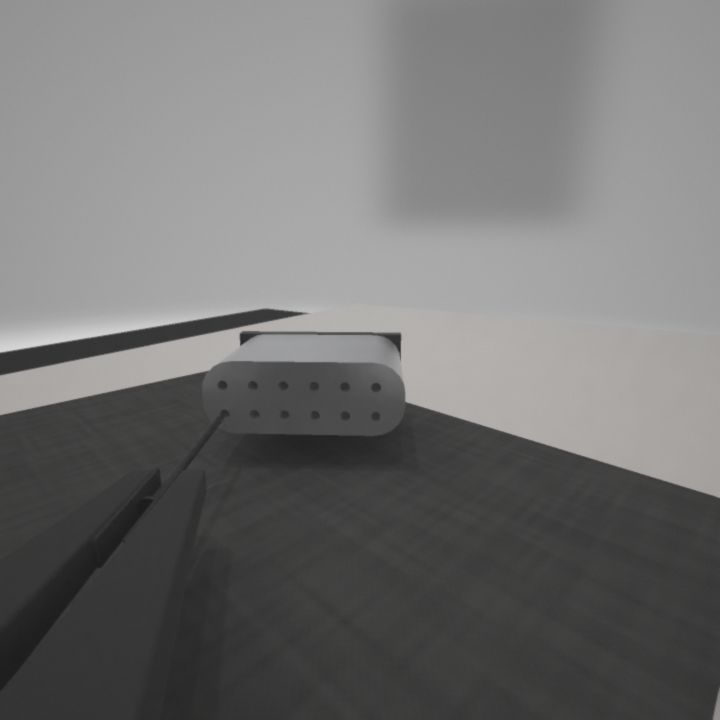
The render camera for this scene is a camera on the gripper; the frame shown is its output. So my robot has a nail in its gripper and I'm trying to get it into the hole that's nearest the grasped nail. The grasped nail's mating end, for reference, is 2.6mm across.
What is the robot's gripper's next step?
Swing the nail's tail end 3° to the left, pivoting on its leading end. Then guide it straight in.
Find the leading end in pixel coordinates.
(223, 414)
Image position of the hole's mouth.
(224, 414)
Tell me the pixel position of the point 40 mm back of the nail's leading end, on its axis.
(183, 464)
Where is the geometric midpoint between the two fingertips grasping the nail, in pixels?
(171, 479)
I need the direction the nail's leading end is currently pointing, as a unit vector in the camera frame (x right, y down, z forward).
[0.00, -0.25, 0.97]
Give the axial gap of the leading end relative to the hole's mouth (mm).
1 mm
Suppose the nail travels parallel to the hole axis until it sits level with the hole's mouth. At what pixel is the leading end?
(224, 413)
